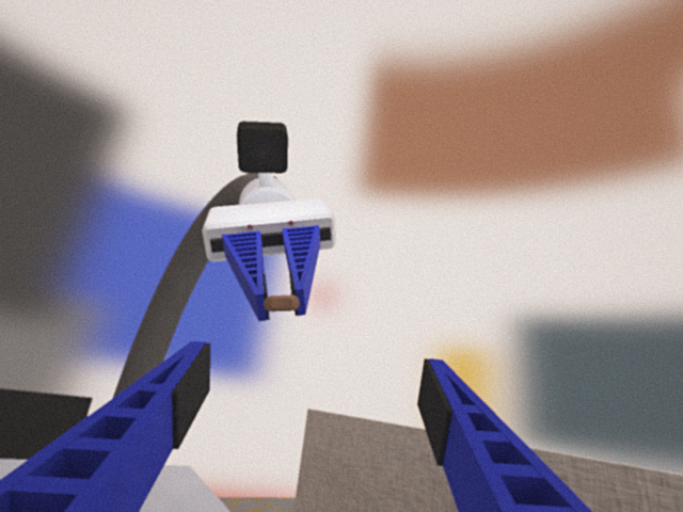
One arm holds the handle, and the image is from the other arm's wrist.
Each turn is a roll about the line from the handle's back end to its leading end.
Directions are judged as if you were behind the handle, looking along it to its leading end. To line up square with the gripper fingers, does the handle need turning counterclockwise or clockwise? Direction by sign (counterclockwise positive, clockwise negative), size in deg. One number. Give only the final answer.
-5.7
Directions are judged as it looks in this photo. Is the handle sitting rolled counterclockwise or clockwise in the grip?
Clockwise
